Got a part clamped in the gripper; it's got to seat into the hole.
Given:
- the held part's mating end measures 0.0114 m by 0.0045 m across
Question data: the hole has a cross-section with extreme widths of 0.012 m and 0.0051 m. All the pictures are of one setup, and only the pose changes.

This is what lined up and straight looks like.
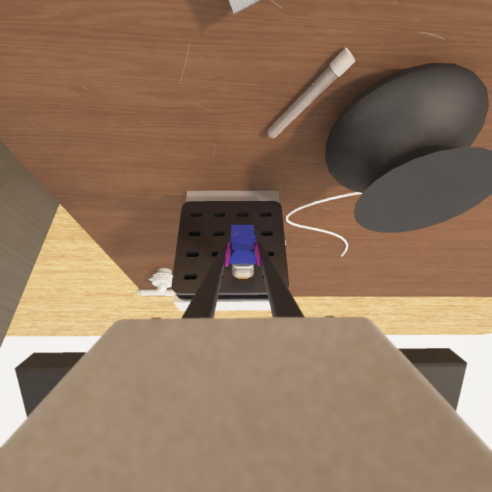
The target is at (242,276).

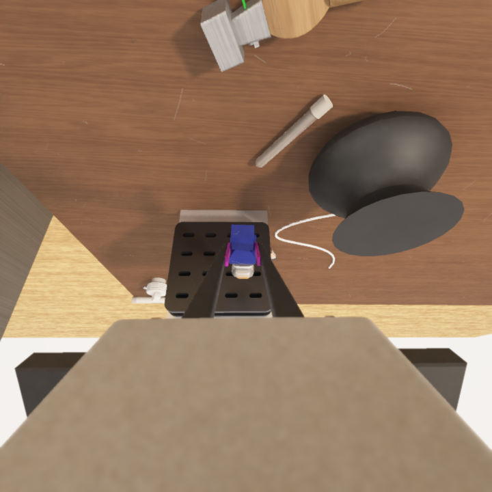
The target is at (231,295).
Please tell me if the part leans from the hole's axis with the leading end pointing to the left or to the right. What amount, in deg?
1° right

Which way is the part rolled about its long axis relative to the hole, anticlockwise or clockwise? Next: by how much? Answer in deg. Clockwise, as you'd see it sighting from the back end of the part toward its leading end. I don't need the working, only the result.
2° clockwise

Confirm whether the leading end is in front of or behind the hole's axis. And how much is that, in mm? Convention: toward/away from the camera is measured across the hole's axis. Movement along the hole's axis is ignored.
8.7 mm behind
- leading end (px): (242,276)
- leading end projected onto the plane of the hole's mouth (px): (242,286)

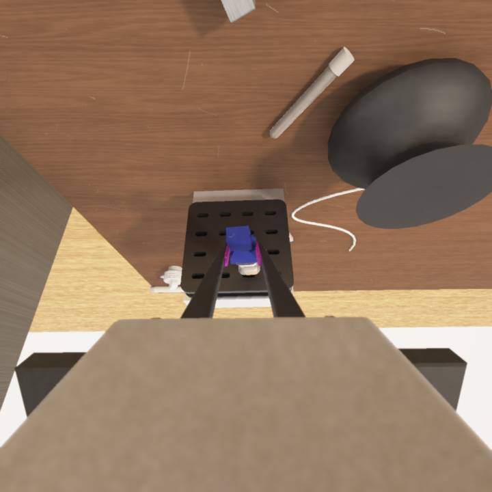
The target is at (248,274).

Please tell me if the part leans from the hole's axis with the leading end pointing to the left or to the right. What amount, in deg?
6° right

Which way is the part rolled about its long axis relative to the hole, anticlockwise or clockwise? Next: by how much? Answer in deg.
0°

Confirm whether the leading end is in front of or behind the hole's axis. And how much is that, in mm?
0.5 mm in front
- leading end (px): (251,272)
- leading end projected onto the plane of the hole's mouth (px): (251,275)
